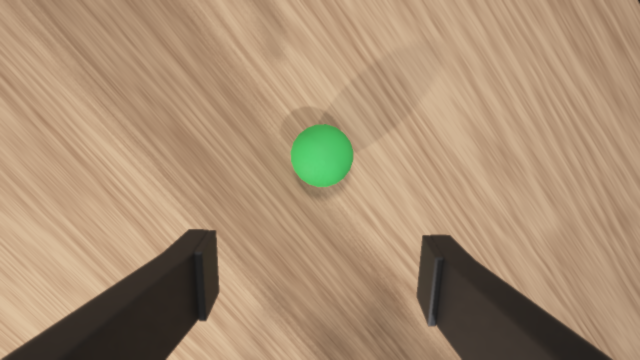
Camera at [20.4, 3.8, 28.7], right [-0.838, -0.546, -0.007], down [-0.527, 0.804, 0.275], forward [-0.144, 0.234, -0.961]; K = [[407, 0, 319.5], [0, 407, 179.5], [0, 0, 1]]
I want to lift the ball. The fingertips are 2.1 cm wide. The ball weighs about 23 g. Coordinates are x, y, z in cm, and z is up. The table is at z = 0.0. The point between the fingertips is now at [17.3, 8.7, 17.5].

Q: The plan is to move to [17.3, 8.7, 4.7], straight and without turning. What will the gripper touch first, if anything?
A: Nothing

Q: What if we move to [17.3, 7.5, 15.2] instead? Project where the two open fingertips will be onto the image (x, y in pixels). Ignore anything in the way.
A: [252, 203] and [425, 207]

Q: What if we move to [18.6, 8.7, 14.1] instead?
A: [210, 202] and [370, 206]

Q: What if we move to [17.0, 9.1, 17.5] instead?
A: [221, 276] and [419, 280]
